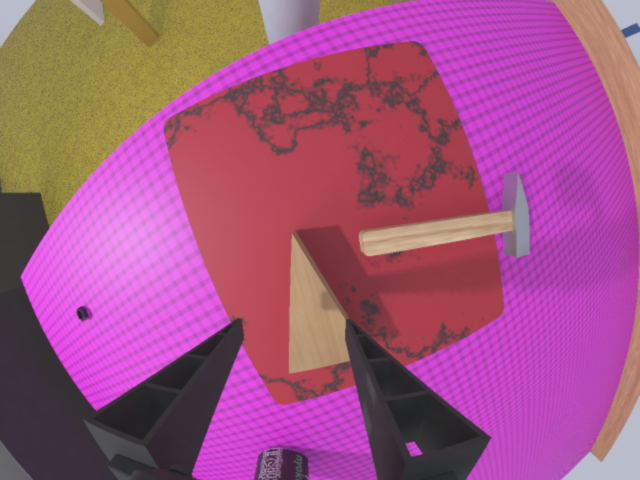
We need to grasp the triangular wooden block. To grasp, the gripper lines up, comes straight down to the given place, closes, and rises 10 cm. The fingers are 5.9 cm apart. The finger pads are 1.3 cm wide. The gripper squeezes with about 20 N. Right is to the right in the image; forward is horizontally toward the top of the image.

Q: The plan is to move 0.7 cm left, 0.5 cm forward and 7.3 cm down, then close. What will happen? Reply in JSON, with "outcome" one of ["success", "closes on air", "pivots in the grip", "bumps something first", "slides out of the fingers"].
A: {"outcome": "bumps something first"}

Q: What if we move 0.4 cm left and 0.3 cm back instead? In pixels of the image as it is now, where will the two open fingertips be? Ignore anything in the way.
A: (236, 333) and (337, 334)

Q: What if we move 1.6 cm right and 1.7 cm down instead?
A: (273, 317) and (366, 316)

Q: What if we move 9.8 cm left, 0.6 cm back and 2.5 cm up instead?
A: (96, 335) and (167, 351)

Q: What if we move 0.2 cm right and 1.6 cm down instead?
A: (251, 317) and (344, 318)

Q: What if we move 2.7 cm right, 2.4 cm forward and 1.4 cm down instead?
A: (289, 283) and (386, 281)

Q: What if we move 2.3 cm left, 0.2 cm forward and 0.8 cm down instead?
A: (210, 318) and (304, 321)
